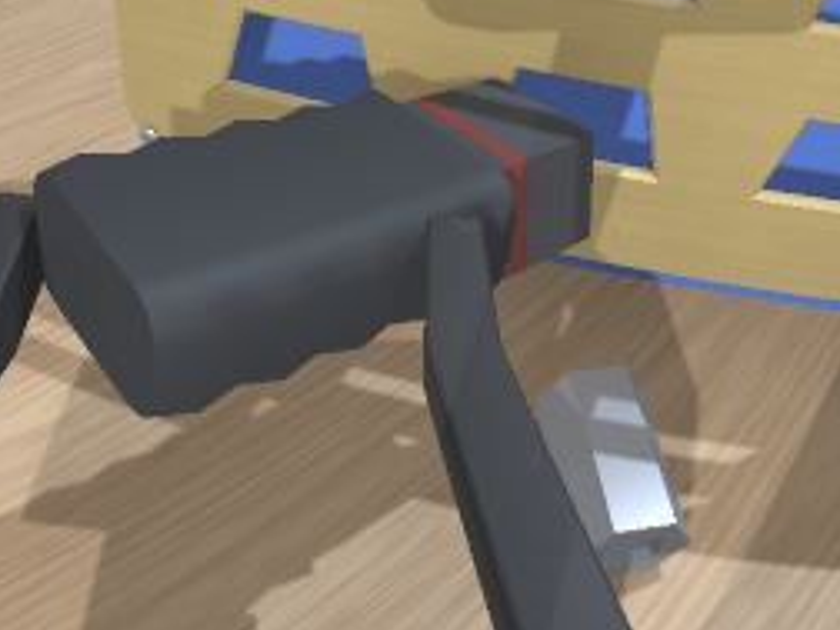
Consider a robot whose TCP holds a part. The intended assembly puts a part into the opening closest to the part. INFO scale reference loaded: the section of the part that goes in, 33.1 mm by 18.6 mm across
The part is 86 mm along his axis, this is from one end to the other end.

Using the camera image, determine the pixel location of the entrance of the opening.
[574, 124]
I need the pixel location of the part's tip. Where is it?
[535, 148]
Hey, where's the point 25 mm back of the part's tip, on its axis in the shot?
[433, 185]
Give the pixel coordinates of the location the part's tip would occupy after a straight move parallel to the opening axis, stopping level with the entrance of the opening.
[544, 116]
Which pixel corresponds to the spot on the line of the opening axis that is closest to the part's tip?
[567, 156]
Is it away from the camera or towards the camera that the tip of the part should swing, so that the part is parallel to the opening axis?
Towards
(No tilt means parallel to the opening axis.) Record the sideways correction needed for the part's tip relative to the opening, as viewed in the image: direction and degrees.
Left, 34°
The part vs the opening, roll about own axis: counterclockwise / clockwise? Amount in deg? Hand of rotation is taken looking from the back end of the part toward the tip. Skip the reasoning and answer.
1° counterclockwise
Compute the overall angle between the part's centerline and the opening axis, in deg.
36
